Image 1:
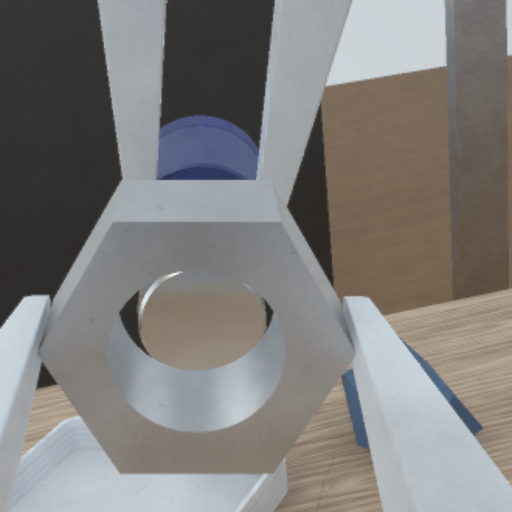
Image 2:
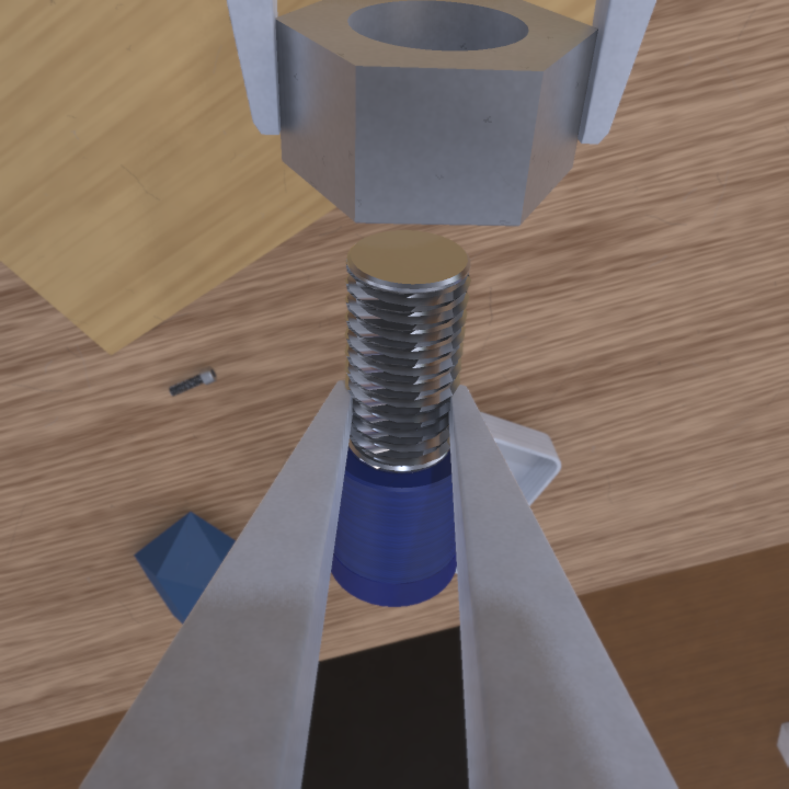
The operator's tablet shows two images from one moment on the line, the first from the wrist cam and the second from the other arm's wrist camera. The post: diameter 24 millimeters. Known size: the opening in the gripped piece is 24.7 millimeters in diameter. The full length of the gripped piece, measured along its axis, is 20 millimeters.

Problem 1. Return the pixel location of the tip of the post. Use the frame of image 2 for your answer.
(409, 255)
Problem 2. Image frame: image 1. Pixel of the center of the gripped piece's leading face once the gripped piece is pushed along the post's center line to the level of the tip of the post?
(196, 243)
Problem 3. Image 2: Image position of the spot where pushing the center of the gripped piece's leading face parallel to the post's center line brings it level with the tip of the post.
(419, 297)
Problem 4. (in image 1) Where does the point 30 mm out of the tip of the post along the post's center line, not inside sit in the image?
(202, 408)
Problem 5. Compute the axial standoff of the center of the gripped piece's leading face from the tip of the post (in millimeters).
23.0
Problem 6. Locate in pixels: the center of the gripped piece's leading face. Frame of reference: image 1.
(196, 298)
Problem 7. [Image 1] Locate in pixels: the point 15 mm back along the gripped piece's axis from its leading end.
(196, 338)
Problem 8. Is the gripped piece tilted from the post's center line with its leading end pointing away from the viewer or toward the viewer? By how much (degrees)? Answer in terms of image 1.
2.7° away
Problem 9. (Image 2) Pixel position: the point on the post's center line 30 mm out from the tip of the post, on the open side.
(418, 88)
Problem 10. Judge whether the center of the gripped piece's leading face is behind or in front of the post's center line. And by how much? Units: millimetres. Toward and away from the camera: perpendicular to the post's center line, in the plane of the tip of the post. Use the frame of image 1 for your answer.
15.6 mm in front
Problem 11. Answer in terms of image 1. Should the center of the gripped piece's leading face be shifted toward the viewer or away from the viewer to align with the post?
away
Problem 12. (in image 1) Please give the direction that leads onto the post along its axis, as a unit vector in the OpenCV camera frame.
[0.01, -0.43, 0.90]
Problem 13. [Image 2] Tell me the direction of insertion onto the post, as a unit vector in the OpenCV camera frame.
[-0.04, 0.80, 0.60]
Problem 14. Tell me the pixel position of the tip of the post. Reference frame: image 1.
(201, 324)
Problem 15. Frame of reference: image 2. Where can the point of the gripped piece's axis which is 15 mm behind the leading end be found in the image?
(435, 64)
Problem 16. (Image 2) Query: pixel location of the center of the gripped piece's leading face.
(428, 166)
